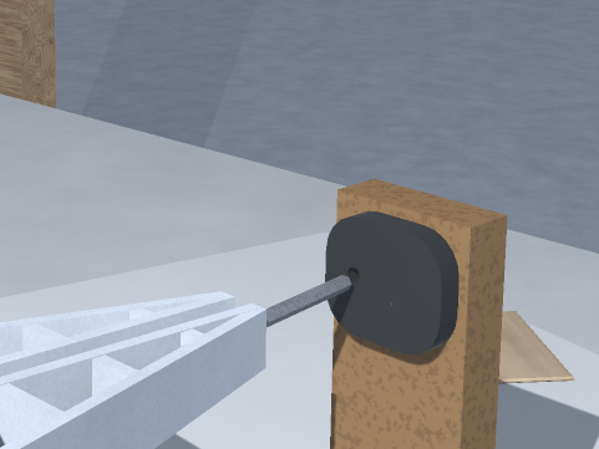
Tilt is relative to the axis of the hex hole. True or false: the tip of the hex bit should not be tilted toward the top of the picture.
True
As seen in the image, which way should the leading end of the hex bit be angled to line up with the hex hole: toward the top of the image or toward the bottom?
bottom
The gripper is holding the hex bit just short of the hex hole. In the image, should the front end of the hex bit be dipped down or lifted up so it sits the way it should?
down
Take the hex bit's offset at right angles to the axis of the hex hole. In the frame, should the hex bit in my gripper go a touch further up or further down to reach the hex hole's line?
up
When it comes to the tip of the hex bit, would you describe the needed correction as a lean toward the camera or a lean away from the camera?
Toward
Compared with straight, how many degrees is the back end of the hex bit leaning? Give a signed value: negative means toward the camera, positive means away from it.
-7°
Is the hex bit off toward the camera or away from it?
away
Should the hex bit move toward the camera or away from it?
toward
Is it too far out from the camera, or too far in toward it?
Too far out from the camera, 1.1 mm.
